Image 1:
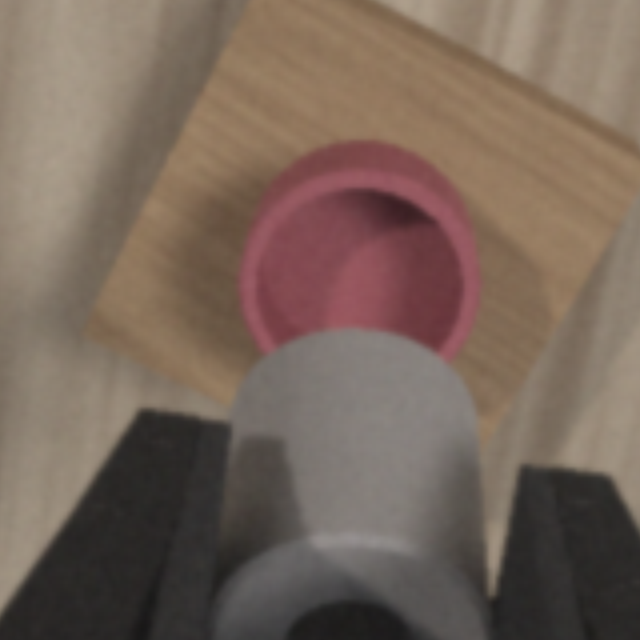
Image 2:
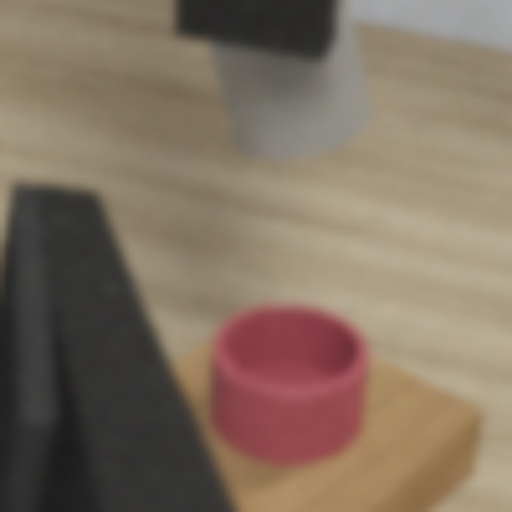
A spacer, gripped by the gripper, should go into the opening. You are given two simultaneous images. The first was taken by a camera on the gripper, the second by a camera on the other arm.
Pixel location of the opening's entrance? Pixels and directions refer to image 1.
[359, 288]
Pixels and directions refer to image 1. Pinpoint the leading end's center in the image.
[352, 433]
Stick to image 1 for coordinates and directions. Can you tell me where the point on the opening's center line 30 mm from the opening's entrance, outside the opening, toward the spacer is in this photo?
[354, 399]
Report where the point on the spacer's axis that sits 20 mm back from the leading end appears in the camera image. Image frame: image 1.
[350, 605]
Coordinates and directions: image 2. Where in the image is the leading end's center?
[301, 125]
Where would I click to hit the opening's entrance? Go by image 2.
[291, 346]
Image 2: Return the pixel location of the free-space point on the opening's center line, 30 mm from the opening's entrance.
[301, 169]
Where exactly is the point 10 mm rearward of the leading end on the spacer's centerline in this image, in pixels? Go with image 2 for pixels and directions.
[286, 59]
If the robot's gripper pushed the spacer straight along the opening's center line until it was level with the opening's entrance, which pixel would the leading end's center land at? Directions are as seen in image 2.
[289, 346]
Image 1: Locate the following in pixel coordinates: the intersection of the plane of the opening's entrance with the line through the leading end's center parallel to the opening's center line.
[359, 290]
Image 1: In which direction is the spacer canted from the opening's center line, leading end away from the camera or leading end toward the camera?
Toward
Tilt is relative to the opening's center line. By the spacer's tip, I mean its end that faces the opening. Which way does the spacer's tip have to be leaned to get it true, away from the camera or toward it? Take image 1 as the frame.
Away
